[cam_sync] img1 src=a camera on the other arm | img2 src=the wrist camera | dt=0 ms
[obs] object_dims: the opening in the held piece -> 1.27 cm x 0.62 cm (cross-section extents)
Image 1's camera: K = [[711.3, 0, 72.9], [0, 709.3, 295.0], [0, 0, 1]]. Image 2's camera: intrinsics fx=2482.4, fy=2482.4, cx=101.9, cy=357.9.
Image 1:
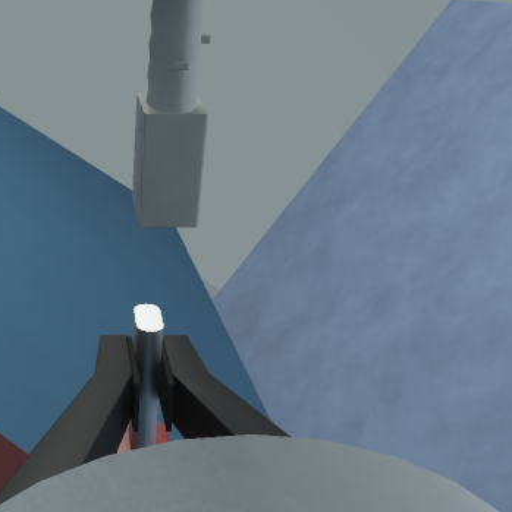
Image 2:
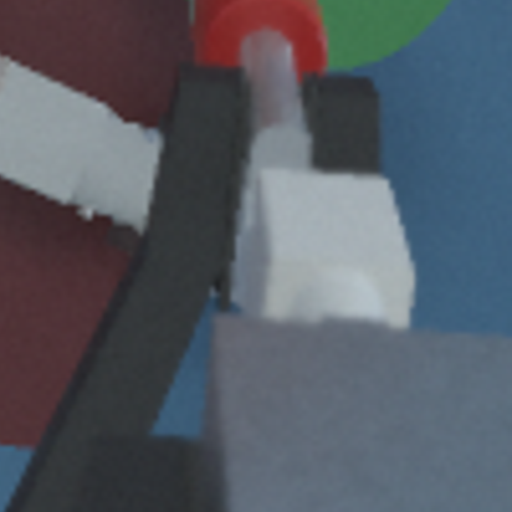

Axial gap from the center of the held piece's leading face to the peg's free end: 25 mm
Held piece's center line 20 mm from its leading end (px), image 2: [328, 355]
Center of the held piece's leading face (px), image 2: [312, 267]
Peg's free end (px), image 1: [148, 317]
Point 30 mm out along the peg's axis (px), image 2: [294, 297]
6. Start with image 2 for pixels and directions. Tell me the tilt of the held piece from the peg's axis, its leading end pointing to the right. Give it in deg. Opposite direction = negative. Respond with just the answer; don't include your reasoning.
0
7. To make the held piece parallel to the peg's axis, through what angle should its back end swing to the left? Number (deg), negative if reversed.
0
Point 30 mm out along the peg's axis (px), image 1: [156, 186]
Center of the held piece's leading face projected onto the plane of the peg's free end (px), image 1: [156, 315]
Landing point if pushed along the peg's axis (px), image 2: [297, 177]
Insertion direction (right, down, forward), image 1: [0.00, 0.88, 0.47]
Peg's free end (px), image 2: [277, 184]
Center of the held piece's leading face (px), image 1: [163, 211]
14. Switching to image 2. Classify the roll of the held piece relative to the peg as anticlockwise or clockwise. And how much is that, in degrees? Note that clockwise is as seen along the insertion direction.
0°
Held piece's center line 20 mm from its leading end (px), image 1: [170, 112]
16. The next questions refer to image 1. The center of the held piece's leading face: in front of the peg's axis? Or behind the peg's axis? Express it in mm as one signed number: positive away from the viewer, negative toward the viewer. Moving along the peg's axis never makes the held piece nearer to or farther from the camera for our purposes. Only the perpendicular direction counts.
1
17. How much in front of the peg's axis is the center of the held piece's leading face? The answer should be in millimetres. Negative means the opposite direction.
-1
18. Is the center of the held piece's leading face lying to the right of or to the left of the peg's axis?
Right
